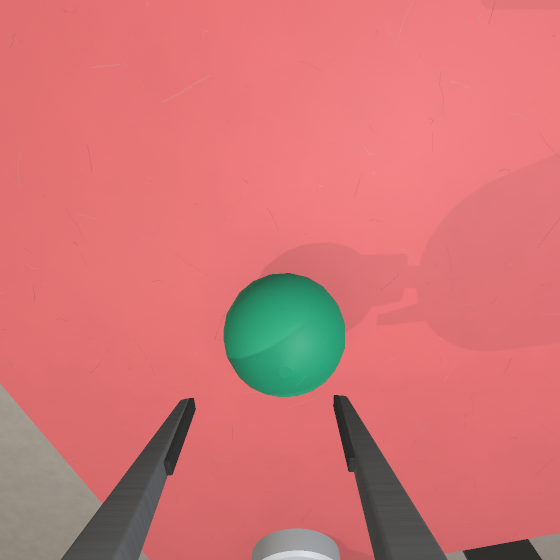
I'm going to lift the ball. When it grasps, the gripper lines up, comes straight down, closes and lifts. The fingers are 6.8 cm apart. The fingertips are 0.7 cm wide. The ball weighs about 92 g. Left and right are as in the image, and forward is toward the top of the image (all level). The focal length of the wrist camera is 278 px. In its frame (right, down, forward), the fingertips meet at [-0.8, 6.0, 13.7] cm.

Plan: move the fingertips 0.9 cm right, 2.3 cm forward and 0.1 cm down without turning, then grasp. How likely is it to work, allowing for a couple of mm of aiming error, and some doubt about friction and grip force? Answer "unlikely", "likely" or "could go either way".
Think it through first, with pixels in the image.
Open fingertips: [210, 363] and [356, 360]
Their height above the table: 6.0 cm
Way in: clear.
The fingers overlap it by 0.6 cm from their tips.
They meet a corner or a slope.
That's too steep for friction to hold.
Answer: unlikely

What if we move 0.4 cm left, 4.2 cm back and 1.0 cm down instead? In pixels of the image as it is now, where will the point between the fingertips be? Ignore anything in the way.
[258, 445]

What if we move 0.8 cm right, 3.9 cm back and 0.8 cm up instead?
[279, 472]

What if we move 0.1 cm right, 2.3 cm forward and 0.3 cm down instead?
[265, 359]

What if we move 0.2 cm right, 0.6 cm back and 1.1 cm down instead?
[269, 394]

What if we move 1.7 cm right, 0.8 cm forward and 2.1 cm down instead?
[296, 360]
